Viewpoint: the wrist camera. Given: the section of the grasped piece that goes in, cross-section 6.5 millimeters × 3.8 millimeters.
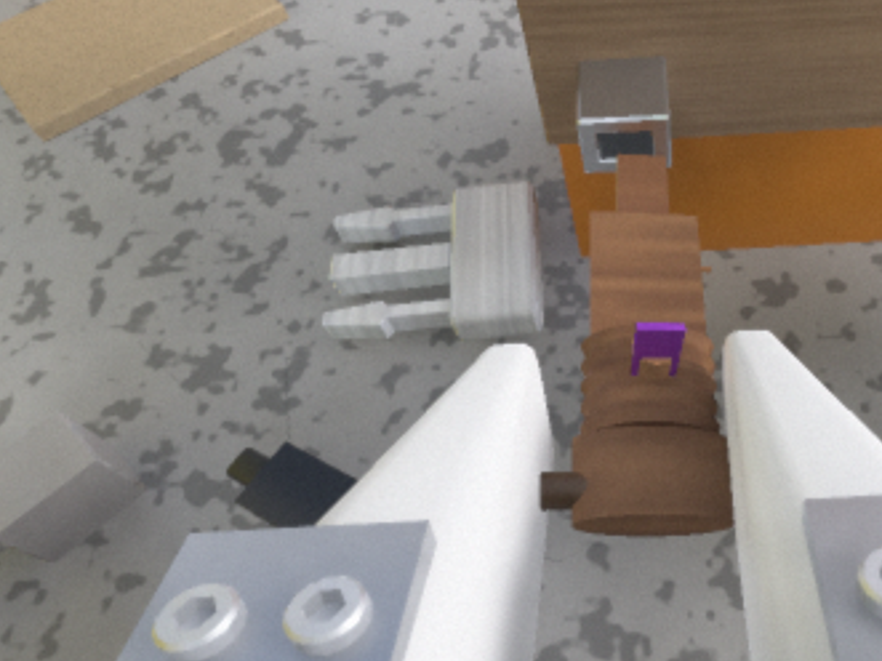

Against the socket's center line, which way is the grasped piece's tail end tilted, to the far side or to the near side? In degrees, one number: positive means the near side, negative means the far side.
0
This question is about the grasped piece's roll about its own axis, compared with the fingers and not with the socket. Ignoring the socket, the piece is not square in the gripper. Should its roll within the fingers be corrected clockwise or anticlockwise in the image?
Anticlockwise
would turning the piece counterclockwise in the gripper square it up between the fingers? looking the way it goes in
yes
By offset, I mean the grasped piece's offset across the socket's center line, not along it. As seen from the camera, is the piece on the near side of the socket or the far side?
far
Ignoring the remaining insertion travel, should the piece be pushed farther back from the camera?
No.
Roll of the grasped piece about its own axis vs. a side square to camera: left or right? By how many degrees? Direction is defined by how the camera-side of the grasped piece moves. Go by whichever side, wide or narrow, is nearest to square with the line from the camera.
Right, 6°
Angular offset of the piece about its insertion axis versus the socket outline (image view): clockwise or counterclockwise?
clockwise
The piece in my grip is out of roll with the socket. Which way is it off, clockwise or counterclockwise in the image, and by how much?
Clockwise, by 8°.
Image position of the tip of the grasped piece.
(640, 164)
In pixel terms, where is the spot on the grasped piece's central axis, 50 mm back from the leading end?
(654, 510)
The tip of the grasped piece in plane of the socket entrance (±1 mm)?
Yes
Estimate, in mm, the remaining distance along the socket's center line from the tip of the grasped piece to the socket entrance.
0 mm
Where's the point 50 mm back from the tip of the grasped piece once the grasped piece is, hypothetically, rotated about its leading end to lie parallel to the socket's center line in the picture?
(654, 510)
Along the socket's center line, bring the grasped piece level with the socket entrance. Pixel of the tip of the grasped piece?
(640, 164)
